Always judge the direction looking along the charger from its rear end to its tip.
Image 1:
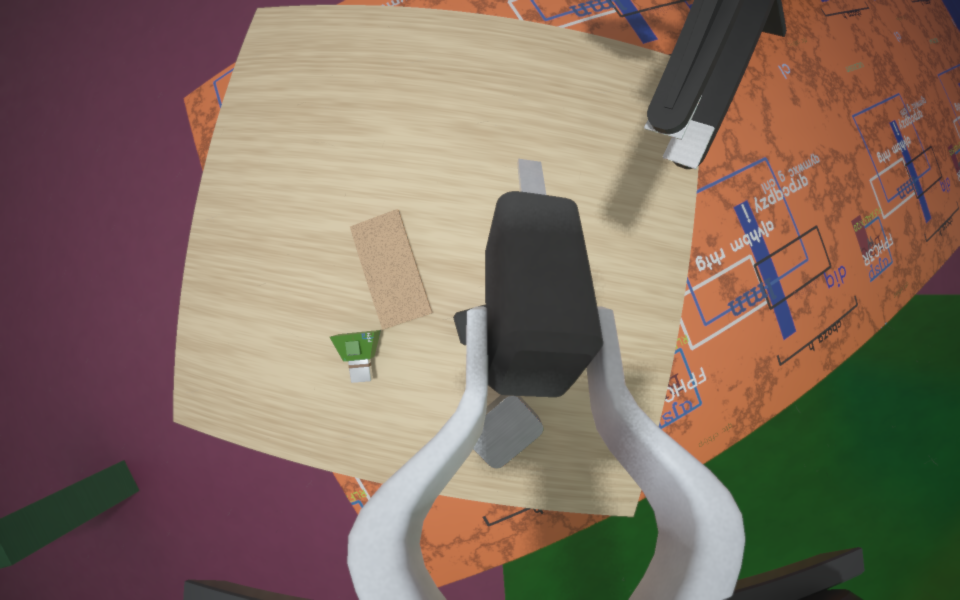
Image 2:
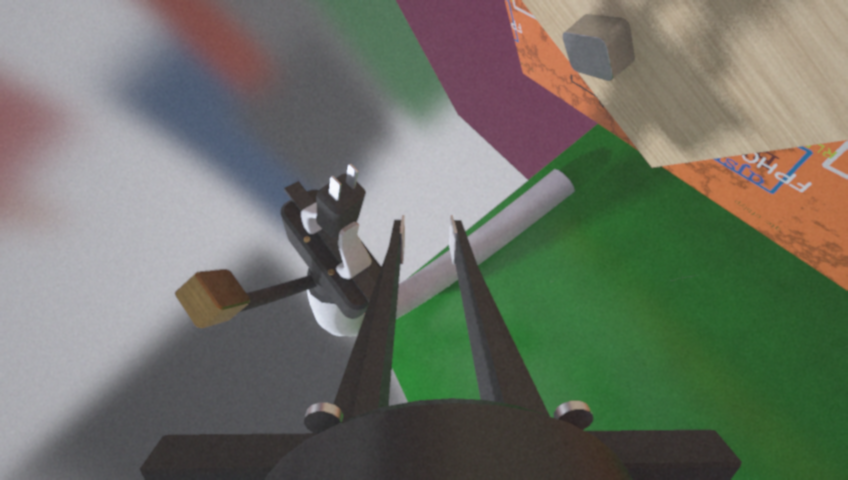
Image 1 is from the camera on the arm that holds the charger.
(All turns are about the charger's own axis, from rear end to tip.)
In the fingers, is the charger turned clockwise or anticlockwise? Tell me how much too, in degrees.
8.4° clockwise

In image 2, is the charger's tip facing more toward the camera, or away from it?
toward

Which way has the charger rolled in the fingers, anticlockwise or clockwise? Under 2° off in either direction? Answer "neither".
clockwise

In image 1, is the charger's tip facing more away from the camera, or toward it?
away
